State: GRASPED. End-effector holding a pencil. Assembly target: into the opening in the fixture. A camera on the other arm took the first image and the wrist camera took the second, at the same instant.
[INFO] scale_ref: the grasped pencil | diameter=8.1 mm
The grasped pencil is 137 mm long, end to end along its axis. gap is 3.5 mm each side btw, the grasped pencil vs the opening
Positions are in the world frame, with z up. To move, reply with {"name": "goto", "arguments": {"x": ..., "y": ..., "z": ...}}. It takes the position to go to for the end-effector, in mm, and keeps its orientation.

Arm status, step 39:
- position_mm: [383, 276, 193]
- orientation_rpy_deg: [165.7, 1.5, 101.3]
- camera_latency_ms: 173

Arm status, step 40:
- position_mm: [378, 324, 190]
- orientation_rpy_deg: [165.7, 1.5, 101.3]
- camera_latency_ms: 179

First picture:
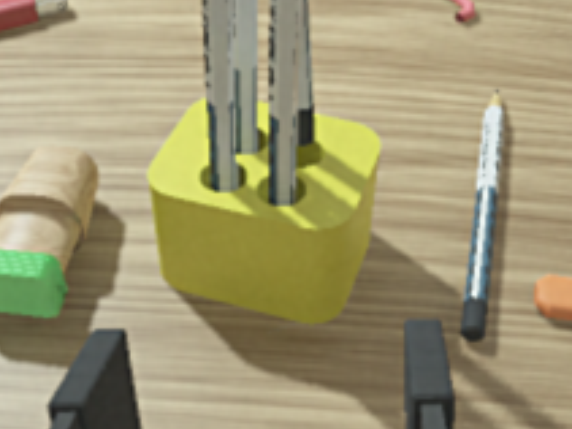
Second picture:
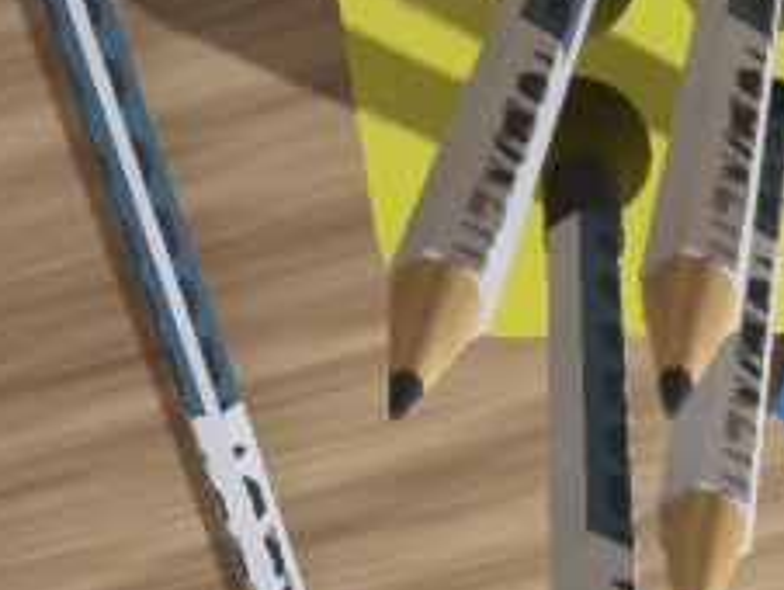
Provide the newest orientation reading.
[165.7, 1.5, 101.3]
